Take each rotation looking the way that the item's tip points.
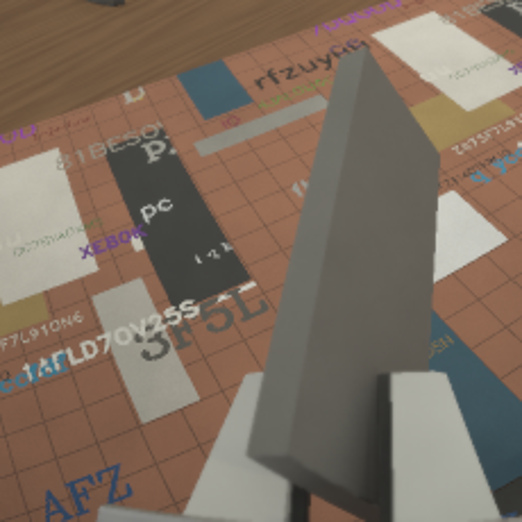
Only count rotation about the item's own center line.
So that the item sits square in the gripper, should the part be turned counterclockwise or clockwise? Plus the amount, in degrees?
clockwise, 26.3°
